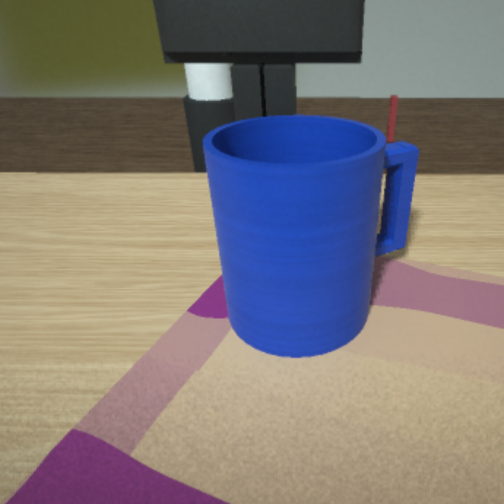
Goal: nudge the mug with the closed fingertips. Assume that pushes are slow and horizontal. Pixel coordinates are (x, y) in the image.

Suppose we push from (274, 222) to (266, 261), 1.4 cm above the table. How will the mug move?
It slides, and turns counterclockwise by about 15° (seen from above).
